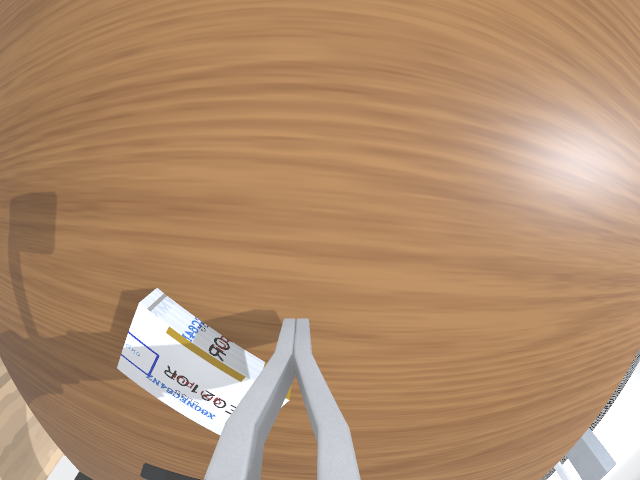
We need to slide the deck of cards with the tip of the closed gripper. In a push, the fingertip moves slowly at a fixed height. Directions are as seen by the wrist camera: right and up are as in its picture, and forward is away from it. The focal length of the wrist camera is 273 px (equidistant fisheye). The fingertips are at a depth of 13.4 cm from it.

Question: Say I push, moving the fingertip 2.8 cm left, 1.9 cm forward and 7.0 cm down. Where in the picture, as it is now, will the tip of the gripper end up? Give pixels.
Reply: [260, 416]

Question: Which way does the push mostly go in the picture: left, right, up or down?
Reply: down

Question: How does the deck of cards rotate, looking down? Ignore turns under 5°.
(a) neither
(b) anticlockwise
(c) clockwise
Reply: c
